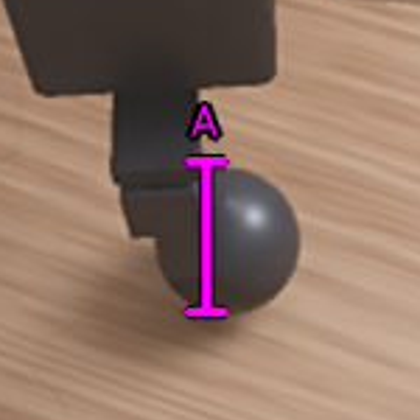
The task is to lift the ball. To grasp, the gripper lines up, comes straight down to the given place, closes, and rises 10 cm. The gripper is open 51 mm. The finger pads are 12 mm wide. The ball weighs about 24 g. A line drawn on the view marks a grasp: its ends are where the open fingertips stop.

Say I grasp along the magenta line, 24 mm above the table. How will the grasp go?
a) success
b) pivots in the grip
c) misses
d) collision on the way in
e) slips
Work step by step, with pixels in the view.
Open fingertips: [206, 161] and [206, 312]
Way in: clear.
The fingers overlap it by 18 mm from their tips.
Width at the pads: 41 mm
Once gripped, the pads press on it about 10° from head-on.
Weight: about 24 g
Center of mass: [227, 241], 6 mm horizontally from the middle of where it's gripped
The pads can hold that.
Answer: a
